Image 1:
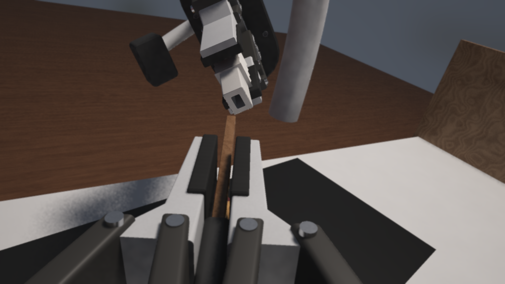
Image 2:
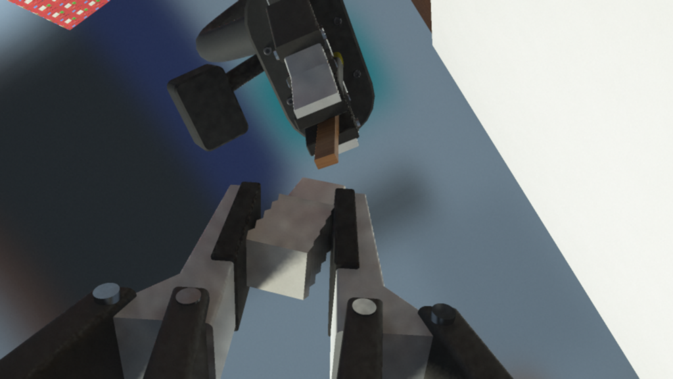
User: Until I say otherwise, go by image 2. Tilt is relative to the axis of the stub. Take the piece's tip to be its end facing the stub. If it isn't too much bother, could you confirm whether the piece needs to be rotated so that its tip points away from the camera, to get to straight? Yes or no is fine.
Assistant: No
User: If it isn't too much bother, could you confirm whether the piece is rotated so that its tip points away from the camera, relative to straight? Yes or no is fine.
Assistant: Yes
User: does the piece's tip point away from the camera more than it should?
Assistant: yes
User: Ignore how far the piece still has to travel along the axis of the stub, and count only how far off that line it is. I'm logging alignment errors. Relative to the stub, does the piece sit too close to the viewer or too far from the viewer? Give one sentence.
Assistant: It sits too far from the viewer.
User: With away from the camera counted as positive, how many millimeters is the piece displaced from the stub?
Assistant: 3 mm
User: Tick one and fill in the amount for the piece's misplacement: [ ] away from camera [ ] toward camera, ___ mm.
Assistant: Away from camera, 3 mm
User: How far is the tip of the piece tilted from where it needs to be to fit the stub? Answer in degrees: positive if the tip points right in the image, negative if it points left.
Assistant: +14°
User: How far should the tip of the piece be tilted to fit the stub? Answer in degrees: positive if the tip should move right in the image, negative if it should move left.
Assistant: -14°
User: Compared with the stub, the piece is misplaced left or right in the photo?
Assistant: Left
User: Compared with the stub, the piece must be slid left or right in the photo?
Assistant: Right
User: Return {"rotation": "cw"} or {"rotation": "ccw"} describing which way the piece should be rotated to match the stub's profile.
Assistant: {"rotation": "ccw"}
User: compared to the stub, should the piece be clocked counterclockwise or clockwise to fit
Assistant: counterclockwise
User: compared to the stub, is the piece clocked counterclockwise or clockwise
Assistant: clockwise
